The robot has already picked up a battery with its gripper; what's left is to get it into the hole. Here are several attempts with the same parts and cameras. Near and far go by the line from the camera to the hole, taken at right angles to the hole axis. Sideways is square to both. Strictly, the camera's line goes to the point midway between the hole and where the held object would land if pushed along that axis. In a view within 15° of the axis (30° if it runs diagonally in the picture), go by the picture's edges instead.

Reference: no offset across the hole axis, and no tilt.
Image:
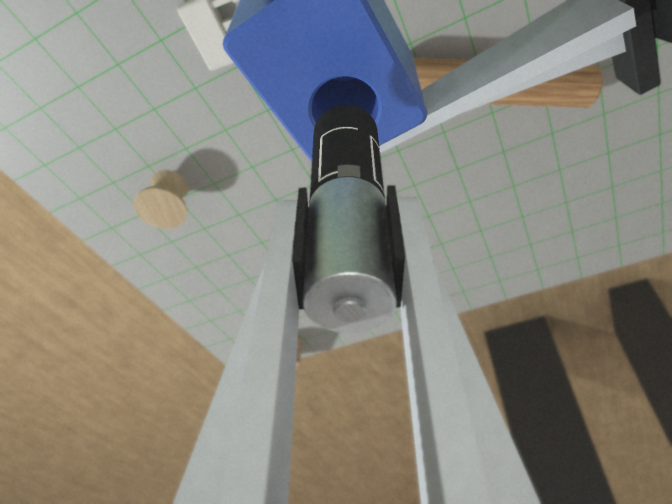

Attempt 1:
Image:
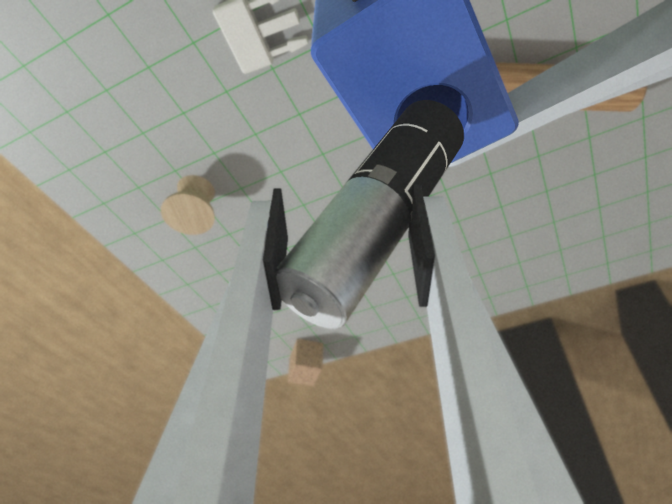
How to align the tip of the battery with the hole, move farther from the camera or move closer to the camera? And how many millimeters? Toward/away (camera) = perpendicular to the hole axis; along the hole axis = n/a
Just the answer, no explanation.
Farther, 1.9 mm
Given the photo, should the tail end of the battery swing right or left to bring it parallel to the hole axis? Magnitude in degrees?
Right, 31 deg
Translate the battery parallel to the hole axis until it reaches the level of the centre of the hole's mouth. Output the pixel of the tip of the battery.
(428, 114)
